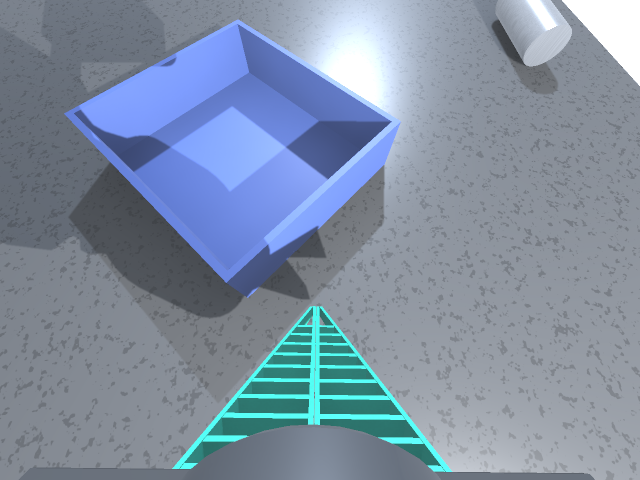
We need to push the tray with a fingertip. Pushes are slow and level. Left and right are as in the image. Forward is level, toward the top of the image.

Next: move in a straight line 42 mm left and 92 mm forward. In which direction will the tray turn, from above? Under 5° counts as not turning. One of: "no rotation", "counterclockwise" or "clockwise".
no rotation

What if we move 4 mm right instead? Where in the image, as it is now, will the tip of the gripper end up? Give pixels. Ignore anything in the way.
(322, 310)
